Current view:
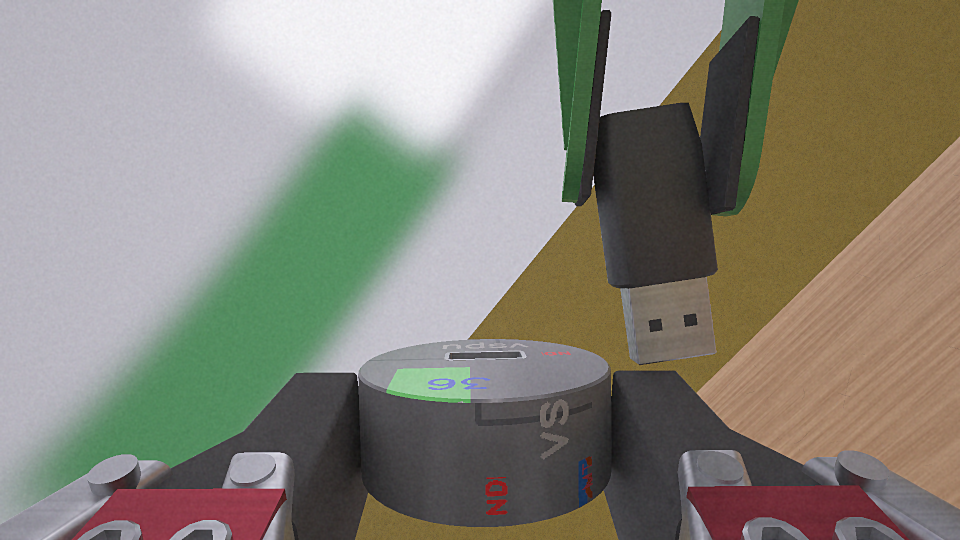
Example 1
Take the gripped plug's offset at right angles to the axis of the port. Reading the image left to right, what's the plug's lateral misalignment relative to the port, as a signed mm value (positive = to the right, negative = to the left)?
+30.0 mm

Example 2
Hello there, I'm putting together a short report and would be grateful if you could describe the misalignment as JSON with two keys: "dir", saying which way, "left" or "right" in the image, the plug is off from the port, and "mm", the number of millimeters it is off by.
{"dir": "right", "mm": 30.0}

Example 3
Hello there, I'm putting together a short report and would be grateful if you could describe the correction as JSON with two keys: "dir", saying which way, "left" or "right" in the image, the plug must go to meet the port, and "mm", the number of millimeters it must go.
{"dir": "left", "mm": 30.0}

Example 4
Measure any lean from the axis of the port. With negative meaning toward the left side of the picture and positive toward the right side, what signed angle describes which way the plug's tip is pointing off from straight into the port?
+7°

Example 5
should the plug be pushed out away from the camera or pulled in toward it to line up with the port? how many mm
pushed out away from the camera, 3.6 mm

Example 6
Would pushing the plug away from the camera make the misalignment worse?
No

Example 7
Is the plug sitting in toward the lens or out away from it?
in
